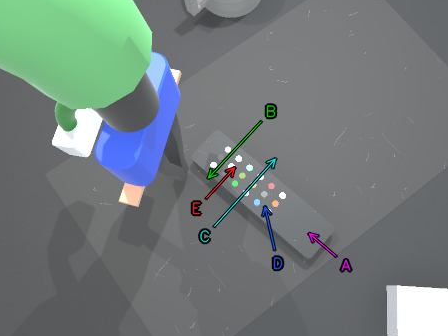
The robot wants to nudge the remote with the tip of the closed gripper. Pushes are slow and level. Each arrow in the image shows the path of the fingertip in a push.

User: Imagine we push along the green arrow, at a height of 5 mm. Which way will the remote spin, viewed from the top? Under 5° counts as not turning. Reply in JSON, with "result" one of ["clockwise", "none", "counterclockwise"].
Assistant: {"result": "counterclockwise"}
